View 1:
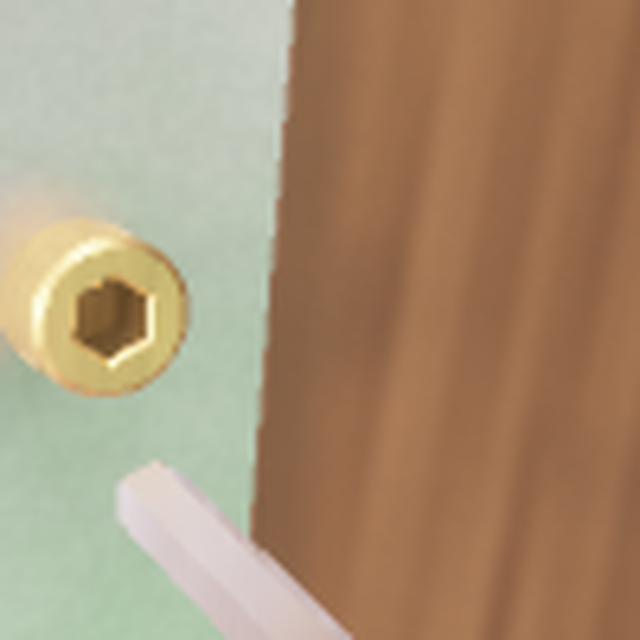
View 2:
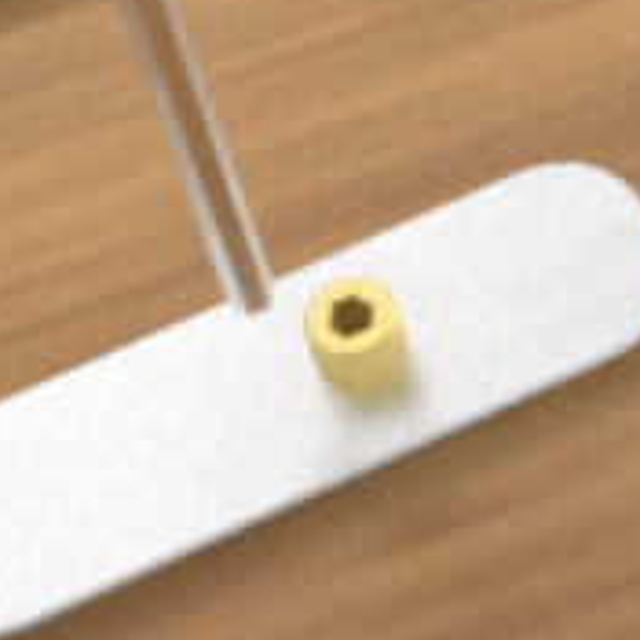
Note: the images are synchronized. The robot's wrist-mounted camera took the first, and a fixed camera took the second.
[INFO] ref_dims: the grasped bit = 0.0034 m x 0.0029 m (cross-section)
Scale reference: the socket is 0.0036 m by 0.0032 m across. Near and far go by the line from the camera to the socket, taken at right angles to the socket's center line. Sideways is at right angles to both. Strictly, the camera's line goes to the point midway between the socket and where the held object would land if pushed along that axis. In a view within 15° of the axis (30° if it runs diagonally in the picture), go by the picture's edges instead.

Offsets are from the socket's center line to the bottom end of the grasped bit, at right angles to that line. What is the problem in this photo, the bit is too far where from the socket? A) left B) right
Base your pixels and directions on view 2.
A

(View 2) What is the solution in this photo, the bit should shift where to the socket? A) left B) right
B

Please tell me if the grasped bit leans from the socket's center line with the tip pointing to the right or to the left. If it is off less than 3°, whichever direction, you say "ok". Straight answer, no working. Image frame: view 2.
ok

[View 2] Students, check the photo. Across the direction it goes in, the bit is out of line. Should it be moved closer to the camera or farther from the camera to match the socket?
Farther

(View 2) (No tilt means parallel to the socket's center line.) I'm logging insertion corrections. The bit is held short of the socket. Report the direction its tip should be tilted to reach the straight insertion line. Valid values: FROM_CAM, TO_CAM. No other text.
FROM_CAM

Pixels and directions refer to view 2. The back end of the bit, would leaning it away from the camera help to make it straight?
No
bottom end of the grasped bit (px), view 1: x=152, y=498
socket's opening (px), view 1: x=113, y=319
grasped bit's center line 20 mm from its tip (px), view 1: x=276, y=626
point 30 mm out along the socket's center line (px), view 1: x=374, y=476
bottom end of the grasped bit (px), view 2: x=253, y=299
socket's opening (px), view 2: x=350, y=315
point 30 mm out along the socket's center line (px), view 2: x=285, y=87
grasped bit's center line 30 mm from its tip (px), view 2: x=159, y=35
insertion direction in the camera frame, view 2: [0.03, 0.63, 0.78]
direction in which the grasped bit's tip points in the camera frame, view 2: [0.08, 0.69, 0.72]
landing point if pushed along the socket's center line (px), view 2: x=269, y=349
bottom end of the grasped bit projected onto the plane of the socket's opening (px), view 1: x=99, y=461
